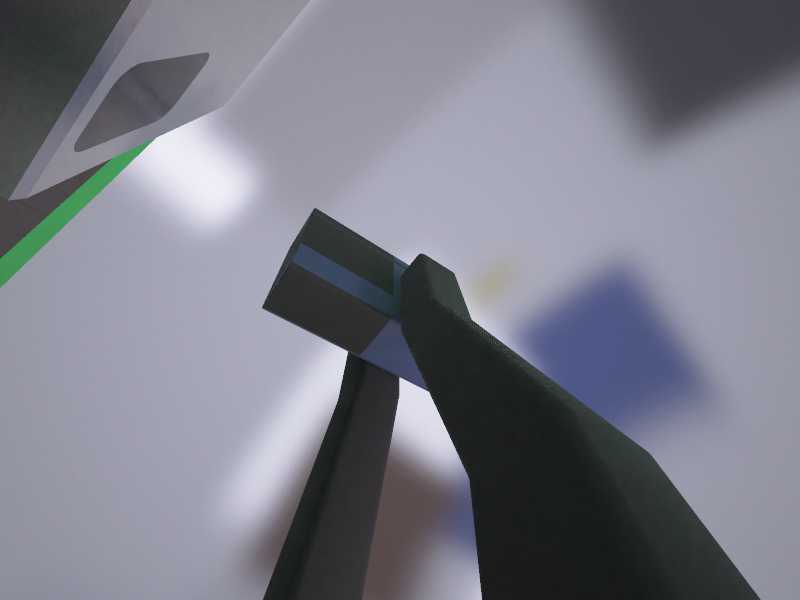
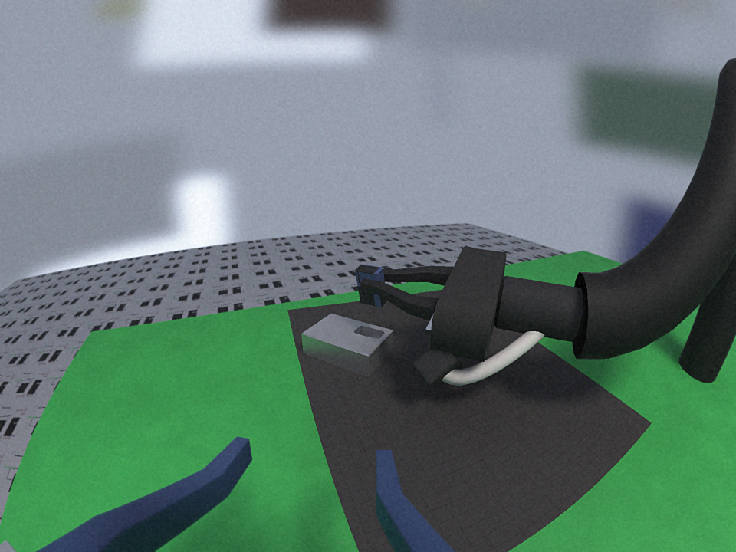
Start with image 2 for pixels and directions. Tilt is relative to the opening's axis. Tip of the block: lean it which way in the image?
Left
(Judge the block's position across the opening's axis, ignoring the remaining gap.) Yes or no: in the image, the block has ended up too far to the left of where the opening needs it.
No
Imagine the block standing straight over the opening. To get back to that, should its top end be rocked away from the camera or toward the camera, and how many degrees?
Away from the camera, 11.3 degrees.
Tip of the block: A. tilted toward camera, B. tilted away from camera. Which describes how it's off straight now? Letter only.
B
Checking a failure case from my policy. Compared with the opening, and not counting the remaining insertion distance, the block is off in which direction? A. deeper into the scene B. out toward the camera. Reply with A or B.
A
